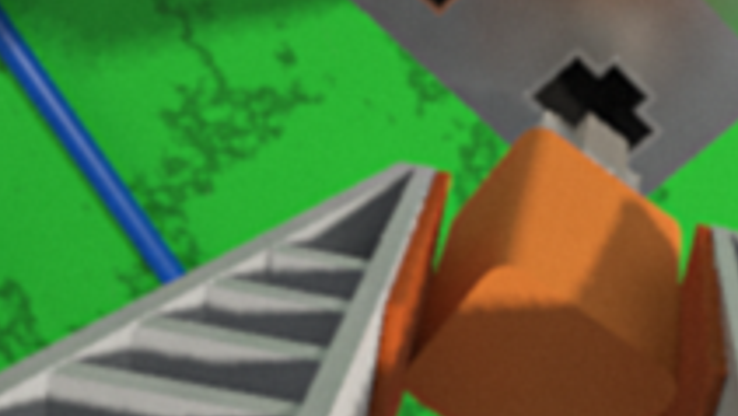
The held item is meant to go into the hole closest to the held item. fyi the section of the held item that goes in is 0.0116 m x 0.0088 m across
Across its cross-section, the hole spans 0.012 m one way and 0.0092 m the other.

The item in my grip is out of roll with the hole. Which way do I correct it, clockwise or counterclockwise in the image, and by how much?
Clockwise, by 8°.
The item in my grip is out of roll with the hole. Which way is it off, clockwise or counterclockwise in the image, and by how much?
Counterclockwise, by 8°.
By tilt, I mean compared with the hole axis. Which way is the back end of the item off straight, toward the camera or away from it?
Toward the camera, by 4°.
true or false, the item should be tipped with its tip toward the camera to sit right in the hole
true
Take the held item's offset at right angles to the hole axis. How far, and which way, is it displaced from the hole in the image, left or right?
1.2 mm left
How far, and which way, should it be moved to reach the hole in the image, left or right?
1.2 mm right
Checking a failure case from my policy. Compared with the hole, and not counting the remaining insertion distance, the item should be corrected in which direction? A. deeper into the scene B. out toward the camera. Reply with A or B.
B
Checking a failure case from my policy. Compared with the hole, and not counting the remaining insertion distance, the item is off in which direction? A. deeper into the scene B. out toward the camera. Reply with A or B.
A
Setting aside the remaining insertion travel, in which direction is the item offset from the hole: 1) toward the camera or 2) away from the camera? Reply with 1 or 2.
2
